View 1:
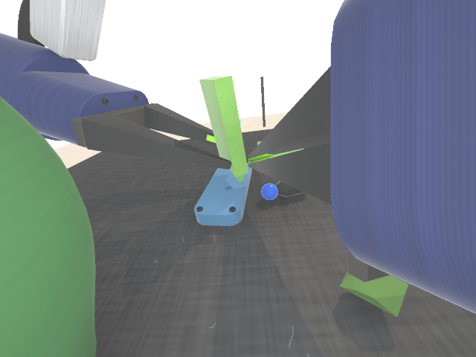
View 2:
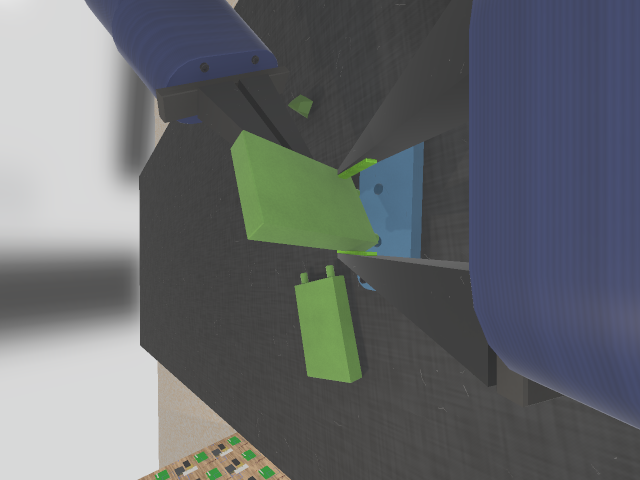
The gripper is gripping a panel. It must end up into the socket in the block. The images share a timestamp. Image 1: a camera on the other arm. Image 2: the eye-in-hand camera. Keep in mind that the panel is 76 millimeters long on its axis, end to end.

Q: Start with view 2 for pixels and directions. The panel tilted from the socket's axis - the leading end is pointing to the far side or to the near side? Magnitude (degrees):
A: Far side, 1.4 degrees

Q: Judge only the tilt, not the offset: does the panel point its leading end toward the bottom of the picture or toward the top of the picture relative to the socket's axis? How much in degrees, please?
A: Down, 5.4 degrees

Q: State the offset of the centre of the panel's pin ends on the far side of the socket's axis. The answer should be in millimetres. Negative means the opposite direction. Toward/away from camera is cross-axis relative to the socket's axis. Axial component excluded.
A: 3

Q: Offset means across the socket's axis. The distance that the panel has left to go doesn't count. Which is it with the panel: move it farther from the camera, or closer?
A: Move it closer to the camera, 3 mm.

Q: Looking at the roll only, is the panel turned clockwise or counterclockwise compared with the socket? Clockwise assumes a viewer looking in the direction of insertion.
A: Counterclockwise

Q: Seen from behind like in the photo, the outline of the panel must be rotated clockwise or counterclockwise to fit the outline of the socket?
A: clockwise

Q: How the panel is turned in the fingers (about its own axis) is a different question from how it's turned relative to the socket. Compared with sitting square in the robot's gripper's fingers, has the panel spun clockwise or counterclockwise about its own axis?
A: Counterclockwise

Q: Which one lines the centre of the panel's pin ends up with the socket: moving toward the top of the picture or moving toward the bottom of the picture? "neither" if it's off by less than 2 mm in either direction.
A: neither
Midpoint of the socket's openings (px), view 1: [232, 179]
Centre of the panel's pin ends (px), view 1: [234, 172]
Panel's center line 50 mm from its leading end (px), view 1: [222, 117]
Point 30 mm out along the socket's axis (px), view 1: [227, 149]
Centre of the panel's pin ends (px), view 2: [365, 215]
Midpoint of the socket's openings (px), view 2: [377, 215]
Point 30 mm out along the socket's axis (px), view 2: [341, 210]
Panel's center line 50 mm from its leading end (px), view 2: [298, 196]
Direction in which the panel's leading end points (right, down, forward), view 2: [0.71, 0.10, 0.69]
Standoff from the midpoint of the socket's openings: 7 mm
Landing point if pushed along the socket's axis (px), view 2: [373, 216]
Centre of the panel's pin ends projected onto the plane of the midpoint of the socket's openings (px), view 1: [235, 178]

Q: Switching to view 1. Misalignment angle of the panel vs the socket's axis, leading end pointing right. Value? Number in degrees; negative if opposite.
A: 3.4

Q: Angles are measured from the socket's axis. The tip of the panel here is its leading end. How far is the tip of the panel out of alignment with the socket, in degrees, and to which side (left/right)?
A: 3.4 degrees, right

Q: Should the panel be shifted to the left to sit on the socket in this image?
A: Yes

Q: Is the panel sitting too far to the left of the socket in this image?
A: No
